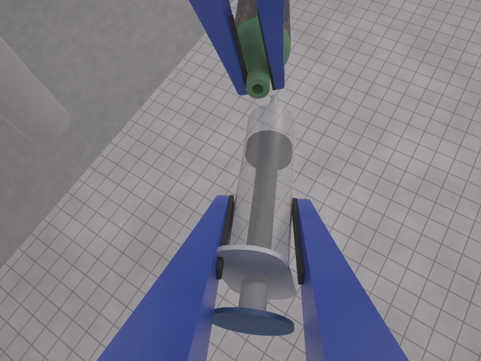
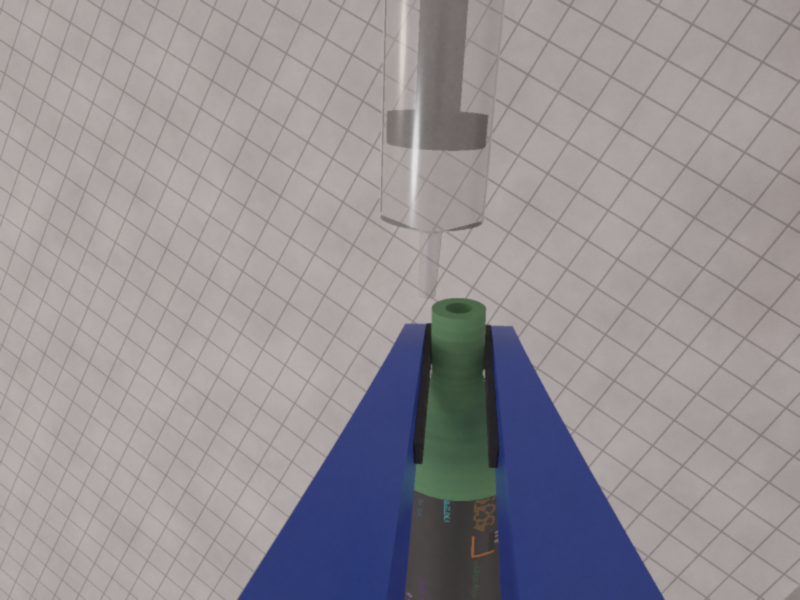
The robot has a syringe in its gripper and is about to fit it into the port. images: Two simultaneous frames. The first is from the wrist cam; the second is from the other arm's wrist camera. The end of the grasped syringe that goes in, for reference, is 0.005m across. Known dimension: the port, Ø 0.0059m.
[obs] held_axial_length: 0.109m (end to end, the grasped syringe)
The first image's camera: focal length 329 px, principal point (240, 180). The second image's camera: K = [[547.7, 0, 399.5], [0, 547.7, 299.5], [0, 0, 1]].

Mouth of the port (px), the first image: (257, 89)
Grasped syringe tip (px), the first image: (274, 97)
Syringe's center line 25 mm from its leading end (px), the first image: (270, 132)
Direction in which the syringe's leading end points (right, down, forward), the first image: [0.13, -0.80, 0.58]
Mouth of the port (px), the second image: (458, 308)
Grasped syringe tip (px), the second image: (426, 295)
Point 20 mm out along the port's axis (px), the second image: (460, 217)
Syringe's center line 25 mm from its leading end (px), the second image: (433, 185)
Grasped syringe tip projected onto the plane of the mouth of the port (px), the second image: (426, 296)
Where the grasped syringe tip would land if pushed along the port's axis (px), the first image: (274, 96)

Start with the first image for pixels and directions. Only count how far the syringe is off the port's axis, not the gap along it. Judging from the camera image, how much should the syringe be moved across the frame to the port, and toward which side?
8.6 mm toward the left

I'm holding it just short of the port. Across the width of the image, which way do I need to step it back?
To the left.

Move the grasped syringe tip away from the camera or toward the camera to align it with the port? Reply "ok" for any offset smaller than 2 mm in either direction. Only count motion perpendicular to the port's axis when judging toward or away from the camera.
Toward

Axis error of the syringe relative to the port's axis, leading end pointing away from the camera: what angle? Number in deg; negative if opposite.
-0.7

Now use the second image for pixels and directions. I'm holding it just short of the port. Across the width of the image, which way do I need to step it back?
To the right.

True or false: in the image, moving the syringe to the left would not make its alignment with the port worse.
False
